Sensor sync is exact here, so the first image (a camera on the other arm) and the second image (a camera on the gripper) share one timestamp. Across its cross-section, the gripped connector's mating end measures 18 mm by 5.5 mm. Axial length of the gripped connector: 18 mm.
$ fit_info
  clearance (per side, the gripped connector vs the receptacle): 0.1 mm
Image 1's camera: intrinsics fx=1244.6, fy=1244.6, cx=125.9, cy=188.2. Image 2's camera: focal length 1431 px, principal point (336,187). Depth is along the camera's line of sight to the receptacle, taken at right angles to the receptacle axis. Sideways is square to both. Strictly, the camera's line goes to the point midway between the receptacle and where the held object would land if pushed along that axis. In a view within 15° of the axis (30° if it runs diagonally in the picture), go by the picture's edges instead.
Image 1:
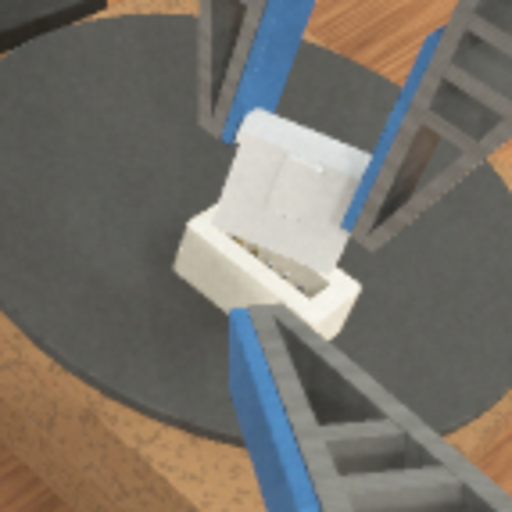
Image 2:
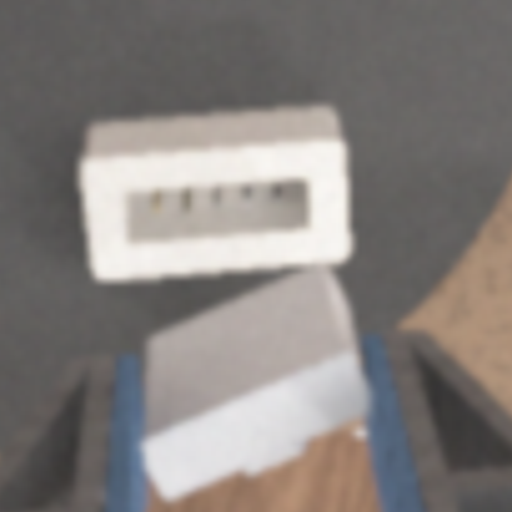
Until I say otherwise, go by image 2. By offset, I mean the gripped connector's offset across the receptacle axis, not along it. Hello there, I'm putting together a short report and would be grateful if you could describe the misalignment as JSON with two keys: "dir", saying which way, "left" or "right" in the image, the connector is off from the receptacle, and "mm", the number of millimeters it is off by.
{"dir": "right", "mm": 2}
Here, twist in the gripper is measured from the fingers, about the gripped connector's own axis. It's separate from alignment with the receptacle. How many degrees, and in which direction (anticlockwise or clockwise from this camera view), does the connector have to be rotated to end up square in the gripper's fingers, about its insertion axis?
21°, clockwise
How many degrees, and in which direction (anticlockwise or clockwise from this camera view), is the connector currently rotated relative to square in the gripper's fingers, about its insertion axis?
21°, anticlockwise
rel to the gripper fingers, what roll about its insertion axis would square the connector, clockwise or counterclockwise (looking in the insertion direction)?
clockwise
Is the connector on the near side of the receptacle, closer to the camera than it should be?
No
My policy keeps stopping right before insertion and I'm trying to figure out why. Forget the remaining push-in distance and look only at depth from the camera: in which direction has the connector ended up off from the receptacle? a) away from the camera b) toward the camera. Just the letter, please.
a
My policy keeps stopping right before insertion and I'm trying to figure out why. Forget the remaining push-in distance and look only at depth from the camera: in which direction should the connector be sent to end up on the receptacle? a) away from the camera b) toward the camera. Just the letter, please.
b
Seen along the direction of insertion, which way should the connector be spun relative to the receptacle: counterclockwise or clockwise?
It should be spun clockwise.
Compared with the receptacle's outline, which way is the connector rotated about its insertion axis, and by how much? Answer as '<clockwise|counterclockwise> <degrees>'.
counterclockwise 21
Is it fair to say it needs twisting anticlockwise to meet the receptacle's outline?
No
